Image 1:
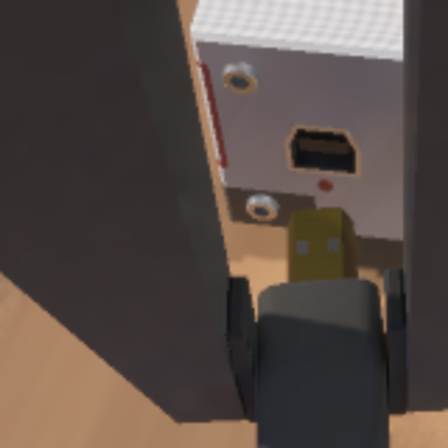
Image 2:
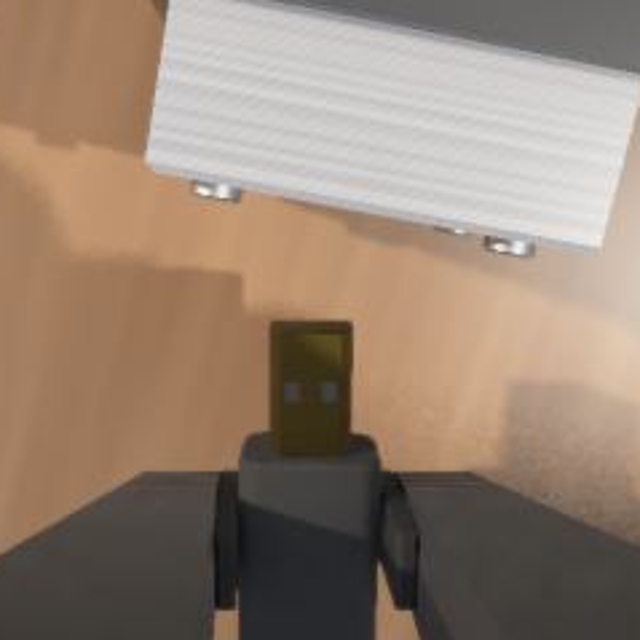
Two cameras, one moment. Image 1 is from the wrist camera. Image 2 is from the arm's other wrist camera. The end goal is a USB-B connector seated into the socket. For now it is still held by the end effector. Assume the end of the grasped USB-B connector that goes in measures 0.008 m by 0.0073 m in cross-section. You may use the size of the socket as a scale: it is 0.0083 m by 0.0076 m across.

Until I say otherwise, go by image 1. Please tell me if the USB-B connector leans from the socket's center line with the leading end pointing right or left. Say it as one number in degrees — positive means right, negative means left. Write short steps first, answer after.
Leading end at (320, 225)
20 mm back along its center line: (323, 369)
If it were straight, that would be at (291, 368)
The difference has a component of 32.3 px right
At about 9.03 px/mm, that's 32.3 / 9.03 = 3.6 mm
Its tail end leans asin(3.6 / 20) = 10° that way, so its leading end points left
Answer: -10

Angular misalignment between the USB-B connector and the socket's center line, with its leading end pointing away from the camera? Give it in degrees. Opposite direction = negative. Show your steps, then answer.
If it were straight, the USB-B connector would be seen about 54° from end-on
It's seen about 53° from end-on
Its tail end leans 54 - 53 = 1° closer to the camera, so its leading end points farther from the camera
Answer: 1

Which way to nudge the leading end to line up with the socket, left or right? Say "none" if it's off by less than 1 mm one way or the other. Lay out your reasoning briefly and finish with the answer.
Leading end at (320, 225), socket at (322, 151)
Gap along the axis ≈ 11.7 mm
Pushed straight in, it lands at (336, 152)
Its miss has a component of 13.2 px right
Scale that way ≈ 7.96 px/mm
Offset = 13.2 / 7.96 = 1.7 mm
Answer: left
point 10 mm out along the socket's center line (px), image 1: (309, 213)
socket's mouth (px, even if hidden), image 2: (318, 198)
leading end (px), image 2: (311, 325)
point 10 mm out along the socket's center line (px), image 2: (297, 304)
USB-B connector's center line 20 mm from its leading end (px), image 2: (308, 524)
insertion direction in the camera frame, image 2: [0.18, -0.95, -0.26]
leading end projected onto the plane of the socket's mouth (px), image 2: (336, 201)

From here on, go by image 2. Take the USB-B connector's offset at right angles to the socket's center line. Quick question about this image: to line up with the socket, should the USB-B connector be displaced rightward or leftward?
It should be displaced leftward.

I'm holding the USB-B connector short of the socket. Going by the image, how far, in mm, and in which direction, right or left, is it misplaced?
1.7 mm, right
